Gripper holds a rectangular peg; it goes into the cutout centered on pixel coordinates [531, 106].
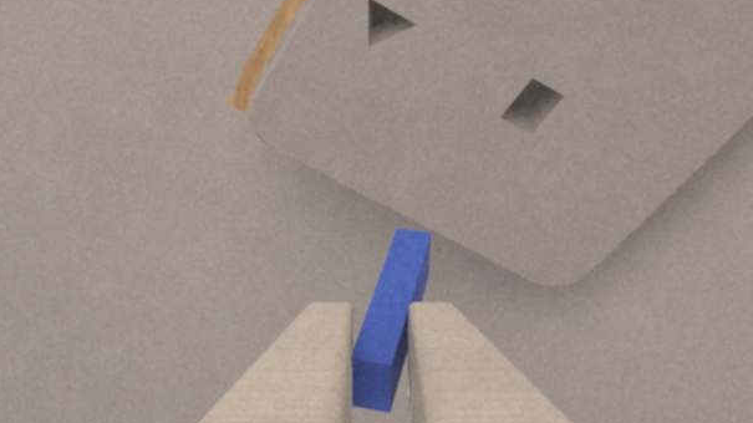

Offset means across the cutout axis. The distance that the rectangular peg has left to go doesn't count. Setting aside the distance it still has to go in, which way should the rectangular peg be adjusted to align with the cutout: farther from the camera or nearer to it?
Nearer
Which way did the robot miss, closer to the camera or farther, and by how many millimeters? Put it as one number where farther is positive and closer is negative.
+11 mm
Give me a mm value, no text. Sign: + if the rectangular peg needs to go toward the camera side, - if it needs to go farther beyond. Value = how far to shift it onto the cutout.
11
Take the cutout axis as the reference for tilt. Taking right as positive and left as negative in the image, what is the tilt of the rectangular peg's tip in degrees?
7°
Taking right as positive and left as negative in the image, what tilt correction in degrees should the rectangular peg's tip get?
-7°
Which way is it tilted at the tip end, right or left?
right
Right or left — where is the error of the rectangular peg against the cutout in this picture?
Left
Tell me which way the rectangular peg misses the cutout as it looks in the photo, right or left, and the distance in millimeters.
Left, 20 millimeters
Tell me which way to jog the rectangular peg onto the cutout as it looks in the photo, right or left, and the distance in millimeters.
Right, 20 millimeters
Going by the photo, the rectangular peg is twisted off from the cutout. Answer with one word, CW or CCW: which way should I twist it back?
CW
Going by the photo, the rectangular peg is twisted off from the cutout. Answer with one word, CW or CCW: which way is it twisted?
CCW
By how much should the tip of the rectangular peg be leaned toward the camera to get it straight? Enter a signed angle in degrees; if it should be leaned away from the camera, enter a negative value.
6°
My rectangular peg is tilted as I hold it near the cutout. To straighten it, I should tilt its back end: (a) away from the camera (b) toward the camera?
a
